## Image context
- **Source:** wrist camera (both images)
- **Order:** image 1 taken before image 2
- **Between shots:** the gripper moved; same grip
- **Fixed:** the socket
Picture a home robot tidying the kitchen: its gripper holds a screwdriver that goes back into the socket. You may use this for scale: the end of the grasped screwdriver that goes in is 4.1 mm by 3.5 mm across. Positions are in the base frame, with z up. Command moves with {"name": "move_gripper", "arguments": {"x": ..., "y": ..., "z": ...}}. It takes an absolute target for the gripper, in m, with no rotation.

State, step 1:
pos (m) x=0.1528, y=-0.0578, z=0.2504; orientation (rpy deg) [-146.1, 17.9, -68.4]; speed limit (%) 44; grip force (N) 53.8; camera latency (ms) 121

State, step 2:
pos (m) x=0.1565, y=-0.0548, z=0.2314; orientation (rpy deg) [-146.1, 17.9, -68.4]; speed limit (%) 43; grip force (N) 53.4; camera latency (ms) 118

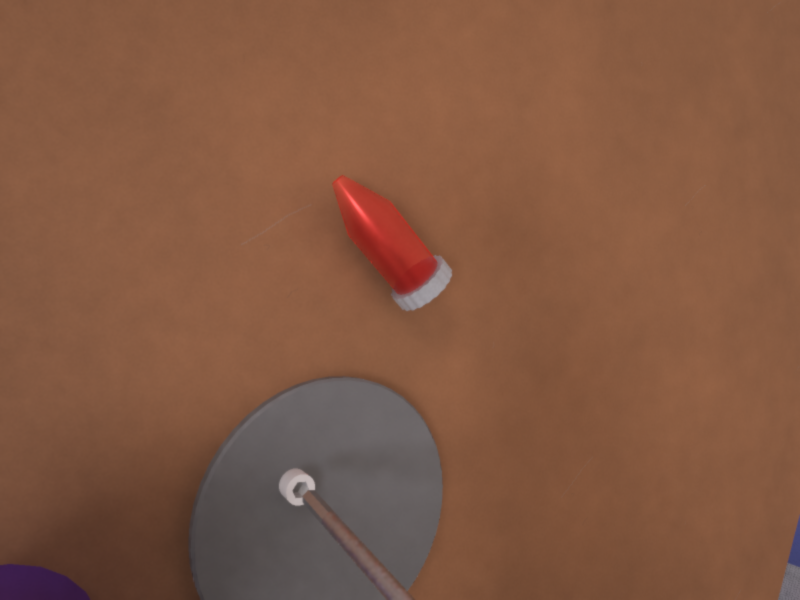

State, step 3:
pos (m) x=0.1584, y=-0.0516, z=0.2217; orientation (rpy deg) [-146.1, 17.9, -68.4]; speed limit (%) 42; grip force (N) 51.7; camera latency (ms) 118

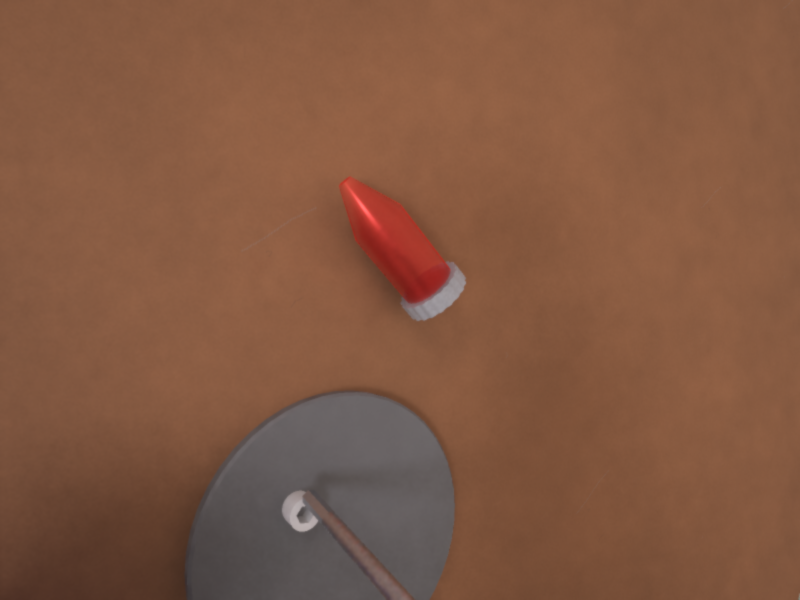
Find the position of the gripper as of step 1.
x=0.1528, y=-0.0578, z=0.2504
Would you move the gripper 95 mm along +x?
{"name": "move_gripper", "arguments": {"x": 0.2534, "y": -0.0516, "z": 0.2217}}
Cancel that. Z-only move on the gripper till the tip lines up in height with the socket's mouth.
{"name": "move_gripper", "arguments": {"x": 0.1584, "y": -0.0516, "z": 0.2200}}
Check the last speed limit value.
42%
